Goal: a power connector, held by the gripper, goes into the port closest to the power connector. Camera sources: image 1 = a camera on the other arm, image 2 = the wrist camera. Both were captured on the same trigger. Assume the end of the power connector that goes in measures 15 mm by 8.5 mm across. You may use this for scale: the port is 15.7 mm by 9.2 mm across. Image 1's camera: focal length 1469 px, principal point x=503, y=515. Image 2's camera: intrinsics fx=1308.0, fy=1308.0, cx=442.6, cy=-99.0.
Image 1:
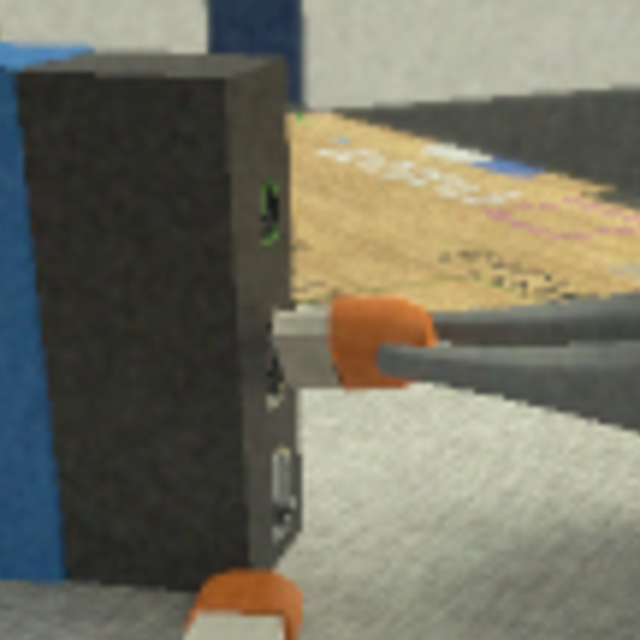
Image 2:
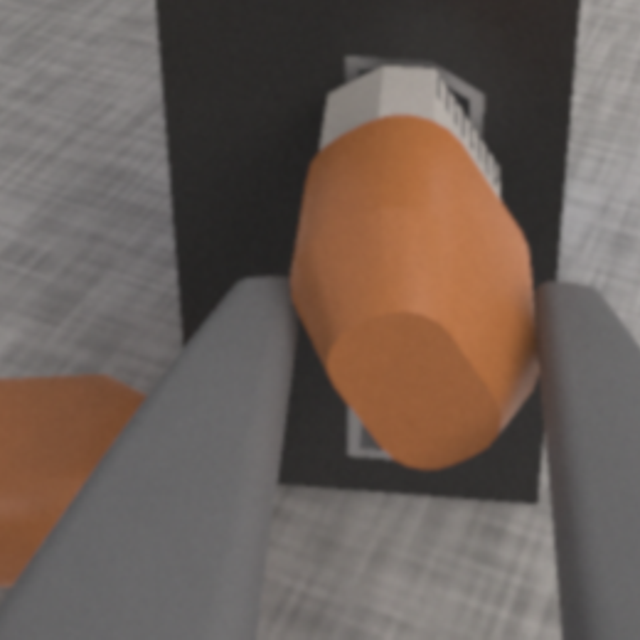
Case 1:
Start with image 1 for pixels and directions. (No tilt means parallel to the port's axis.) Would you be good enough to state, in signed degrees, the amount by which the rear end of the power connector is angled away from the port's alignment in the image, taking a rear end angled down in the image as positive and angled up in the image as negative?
-5°
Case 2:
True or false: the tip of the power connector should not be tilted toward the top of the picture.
False
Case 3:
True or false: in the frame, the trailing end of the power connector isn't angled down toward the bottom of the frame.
True
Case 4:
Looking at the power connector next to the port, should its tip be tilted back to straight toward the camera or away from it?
Its tip should be tilted back away from the camera.
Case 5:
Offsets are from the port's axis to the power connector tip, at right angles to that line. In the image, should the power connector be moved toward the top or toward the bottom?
Bottom
